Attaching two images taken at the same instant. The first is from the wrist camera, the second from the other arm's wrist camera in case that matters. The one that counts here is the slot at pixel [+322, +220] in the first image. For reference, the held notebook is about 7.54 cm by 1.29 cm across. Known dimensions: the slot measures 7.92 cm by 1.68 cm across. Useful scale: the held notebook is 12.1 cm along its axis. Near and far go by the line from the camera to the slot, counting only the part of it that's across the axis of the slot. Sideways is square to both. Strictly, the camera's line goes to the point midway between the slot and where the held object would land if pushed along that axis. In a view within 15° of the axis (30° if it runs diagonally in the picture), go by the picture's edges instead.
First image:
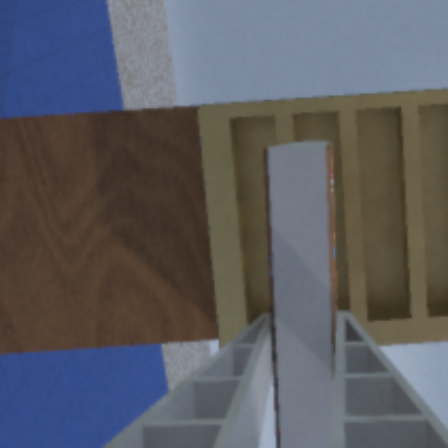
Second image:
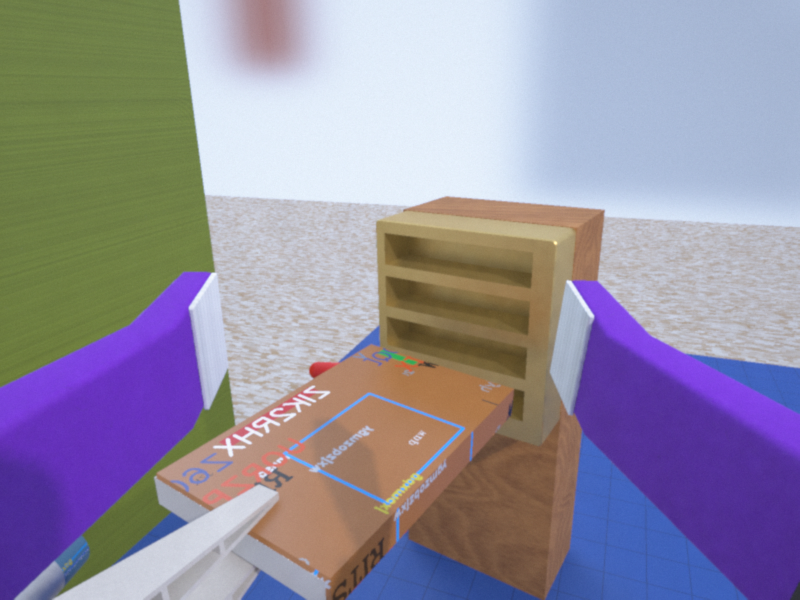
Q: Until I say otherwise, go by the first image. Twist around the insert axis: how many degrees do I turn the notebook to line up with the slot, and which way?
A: 2°, counterclockwise
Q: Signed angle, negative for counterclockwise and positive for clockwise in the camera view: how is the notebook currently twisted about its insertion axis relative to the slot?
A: 2°
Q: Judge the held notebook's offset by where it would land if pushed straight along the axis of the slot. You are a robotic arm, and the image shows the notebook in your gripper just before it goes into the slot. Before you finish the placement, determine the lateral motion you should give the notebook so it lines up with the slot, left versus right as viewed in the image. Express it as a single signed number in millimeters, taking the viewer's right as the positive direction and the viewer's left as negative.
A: +2.1 mm
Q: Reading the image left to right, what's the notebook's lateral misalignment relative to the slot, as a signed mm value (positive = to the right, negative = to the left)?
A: -2.1 mm
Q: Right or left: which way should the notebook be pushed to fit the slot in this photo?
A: It should be pushed to the right.
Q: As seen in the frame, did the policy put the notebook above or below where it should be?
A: Below
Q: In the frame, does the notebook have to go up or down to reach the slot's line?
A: It has to go up in the frame.
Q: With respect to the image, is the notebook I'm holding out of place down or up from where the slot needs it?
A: down
